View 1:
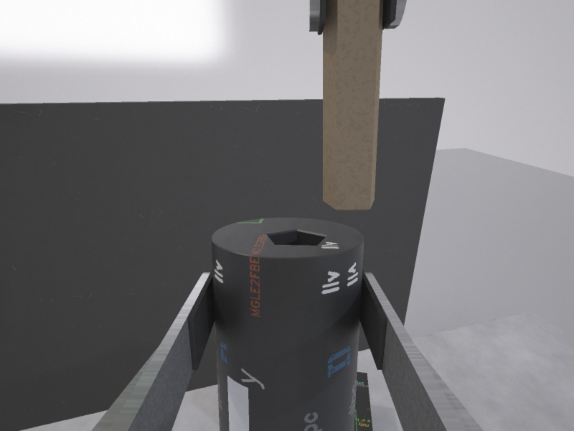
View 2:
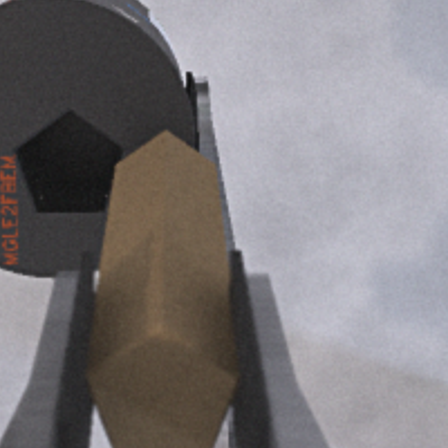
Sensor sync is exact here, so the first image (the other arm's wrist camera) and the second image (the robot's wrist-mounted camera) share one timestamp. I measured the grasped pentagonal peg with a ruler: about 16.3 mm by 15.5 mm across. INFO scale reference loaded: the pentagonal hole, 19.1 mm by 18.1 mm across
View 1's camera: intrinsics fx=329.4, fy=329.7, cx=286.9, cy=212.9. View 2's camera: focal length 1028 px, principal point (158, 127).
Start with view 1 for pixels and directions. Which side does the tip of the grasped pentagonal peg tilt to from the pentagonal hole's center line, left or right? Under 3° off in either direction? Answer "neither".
neither
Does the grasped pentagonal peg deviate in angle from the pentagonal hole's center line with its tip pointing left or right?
right
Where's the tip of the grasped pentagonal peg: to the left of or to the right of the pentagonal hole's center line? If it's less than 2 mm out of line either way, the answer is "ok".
right
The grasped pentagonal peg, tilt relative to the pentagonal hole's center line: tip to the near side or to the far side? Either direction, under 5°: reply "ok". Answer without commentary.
far side
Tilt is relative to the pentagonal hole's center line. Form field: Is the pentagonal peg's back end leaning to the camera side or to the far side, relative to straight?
The back end leans 6.6° to the camera side.
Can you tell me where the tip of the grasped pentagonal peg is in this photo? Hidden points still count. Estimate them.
(349, 204)
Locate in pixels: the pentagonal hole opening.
(296, 237)
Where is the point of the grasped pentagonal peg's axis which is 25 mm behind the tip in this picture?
(351, 121)
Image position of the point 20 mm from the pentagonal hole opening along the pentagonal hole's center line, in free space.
(297, 174)
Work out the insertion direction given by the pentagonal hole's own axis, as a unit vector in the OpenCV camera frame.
[0.00, 0.98, 0.20]
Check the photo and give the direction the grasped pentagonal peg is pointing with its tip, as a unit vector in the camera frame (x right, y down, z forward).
[0.03, 0.95, 0.31]
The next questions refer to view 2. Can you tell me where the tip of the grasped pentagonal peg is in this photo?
(166, 178)
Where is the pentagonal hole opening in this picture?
(69, 168)
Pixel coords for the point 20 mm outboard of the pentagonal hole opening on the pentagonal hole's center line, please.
(61, 196)
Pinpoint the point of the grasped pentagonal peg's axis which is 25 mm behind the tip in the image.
(164, 239)
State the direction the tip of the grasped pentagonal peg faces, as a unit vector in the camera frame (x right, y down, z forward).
[0.01, -0.29, 0.96]
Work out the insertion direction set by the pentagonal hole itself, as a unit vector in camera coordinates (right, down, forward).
[-0.02, -0.18, 0.98]
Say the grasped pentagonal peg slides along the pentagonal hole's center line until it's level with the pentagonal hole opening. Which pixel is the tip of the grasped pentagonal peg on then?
(164, 164)
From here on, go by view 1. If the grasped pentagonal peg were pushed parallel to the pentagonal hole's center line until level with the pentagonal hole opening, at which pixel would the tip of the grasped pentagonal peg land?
(348, 237)
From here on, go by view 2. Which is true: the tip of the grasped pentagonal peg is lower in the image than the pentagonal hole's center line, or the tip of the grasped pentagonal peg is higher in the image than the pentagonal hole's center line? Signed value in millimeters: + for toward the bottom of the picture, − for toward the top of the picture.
-1
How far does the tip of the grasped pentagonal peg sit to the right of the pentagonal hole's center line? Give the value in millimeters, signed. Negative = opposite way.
+16
